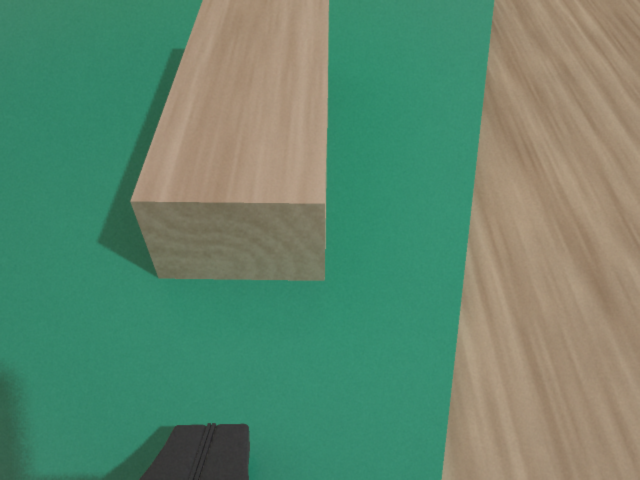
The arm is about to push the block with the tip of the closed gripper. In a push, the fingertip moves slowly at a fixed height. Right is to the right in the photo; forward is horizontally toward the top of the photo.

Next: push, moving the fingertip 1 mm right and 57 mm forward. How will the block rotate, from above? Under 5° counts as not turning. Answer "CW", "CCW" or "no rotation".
no rotation

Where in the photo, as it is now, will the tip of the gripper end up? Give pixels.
[244, 230]

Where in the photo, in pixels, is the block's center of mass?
[255, 118]
